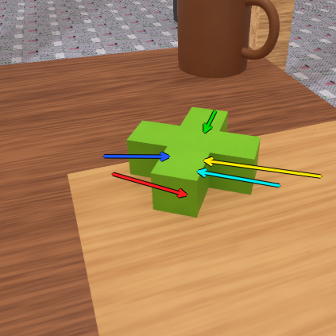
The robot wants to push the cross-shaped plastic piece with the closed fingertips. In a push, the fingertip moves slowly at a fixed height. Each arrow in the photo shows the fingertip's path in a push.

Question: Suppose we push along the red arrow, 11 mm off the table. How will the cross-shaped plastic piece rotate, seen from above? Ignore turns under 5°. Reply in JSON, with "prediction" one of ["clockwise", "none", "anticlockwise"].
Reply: {"prediction": "anticlockwise"}

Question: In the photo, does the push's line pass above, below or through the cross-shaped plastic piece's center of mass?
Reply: Below it

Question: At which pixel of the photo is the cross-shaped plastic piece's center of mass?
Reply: [194, 155]
